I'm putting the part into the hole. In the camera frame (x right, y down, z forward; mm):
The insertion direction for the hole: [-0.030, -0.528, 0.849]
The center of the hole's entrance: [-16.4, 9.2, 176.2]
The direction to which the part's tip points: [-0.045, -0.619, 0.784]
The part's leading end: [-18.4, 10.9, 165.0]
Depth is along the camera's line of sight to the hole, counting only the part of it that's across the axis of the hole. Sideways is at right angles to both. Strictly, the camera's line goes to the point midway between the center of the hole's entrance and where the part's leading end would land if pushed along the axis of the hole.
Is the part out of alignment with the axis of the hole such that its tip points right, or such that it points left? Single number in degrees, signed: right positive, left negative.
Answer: -2

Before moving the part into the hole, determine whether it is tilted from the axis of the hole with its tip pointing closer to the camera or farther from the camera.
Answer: Closer

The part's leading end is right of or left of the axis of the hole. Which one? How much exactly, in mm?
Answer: Left, 2.9 mm

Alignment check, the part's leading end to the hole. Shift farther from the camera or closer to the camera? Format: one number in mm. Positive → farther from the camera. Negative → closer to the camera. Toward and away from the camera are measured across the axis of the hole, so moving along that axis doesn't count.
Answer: 4.2
